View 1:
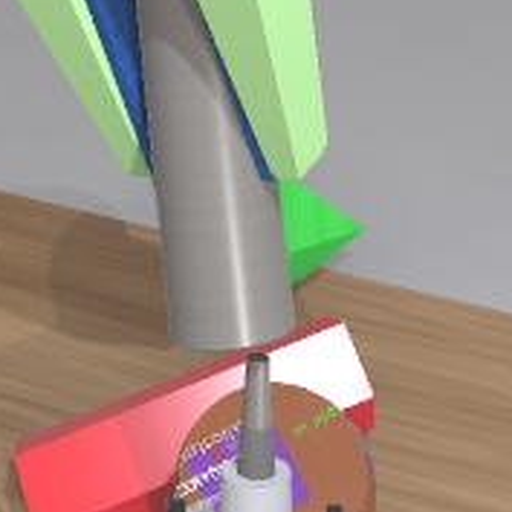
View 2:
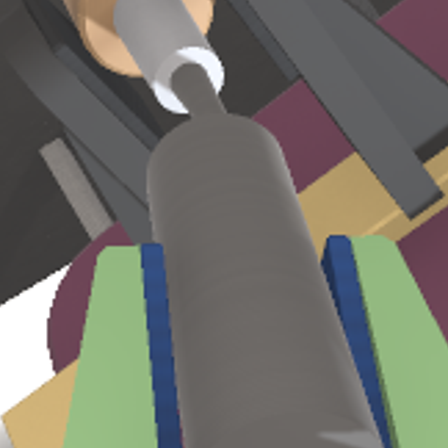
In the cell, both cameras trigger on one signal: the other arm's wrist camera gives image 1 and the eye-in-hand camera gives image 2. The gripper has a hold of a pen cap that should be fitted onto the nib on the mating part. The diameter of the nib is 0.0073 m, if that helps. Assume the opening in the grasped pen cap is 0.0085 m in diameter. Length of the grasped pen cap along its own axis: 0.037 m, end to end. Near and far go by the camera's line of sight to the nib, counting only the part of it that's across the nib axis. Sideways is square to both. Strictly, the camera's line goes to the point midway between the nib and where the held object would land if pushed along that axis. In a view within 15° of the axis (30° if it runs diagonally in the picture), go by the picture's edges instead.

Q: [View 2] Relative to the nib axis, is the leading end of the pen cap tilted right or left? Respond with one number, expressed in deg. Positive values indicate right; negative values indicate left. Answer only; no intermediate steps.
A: 8.2
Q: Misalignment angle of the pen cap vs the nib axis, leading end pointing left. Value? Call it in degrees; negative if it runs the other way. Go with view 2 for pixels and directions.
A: -8.2
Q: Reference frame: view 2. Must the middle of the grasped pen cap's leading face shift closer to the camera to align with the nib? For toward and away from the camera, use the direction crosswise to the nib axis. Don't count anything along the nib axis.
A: yes
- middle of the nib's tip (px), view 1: (258, 357)
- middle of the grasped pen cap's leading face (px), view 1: (233, 333)
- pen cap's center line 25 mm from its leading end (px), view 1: (203, 62)
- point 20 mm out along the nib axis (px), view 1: (261, 143)
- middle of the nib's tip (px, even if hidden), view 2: (221, 134)
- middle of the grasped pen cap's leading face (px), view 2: (215, 174)
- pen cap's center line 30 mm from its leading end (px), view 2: (272, 412)
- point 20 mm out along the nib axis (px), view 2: (302, 264)
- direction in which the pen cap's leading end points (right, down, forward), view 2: [-0.03, -0.58, 0.82]
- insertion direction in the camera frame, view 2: [-0.19, -0.56, 0.81]
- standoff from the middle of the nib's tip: 2.6 mm
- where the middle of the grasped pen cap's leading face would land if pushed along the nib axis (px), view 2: (206, 159)
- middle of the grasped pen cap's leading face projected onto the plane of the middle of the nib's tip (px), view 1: (232, 361)
